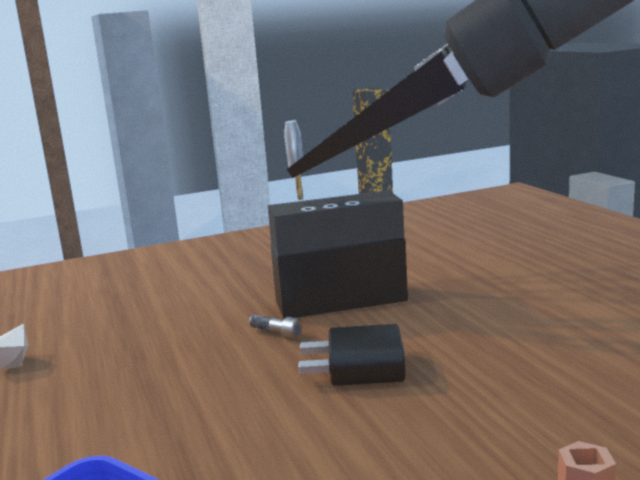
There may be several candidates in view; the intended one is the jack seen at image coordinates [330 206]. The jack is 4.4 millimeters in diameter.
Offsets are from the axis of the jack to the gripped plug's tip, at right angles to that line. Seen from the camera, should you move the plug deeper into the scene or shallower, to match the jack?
Shallower

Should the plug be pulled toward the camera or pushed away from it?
pulled

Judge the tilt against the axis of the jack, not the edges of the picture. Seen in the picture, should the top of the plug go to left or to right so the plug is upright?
right

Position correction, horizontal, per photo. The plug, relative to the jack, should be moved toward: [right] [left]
Right
